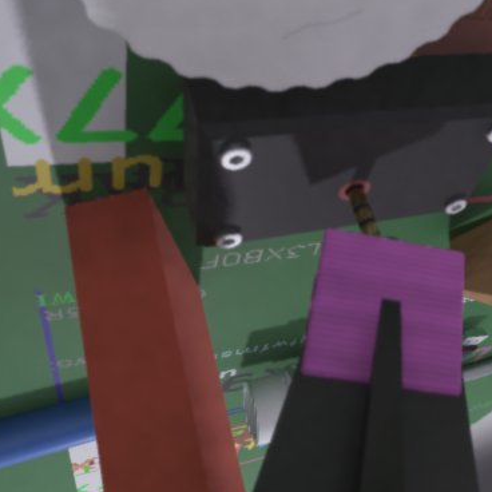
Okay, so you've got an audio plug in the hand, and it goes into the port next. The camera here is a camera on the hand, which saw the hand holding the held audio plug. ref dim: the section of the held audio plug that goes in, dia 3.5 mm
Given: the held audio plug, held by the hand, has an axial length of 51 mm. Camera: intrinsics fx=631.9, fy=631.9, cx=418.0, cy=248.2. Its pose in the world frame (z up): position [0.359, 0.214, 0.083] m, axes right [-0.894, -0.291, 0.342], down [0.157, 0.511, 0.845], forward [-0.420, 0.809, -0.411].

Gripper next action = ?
It's lined up and straight, so slide it straight in.
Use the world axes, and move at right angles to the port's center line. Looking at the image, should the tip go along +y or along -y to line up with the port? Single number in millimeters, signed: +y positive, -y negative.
0.0
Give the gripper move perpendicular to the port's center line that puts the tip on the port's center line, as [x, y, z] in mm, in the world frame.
[0.0, 0.0, 0.0]
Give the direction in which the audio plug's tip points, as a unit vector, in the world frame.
[0.00, 0.00, -1.00]
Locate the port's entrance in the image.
(354,190)
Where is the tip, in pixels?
(355,191)
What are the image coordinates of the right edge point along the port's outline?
(364,186)
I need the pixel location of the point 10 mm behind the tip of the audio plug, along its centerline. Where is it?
(370,232)
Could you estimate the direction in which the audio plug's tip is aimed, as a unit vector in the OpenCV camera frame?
[-0.34, -0.85, 0.41]
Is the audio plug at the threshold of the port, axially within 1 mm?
yes
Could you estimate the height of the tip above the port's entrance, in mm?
0.3 mm
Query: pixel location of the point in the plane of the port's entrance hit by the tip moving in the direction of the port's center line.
(354,189)
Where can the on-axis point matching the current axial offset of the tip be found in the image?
(355,191)
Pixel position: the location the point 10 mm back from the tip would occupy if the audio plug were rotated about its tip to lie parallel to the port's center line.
(370,232)
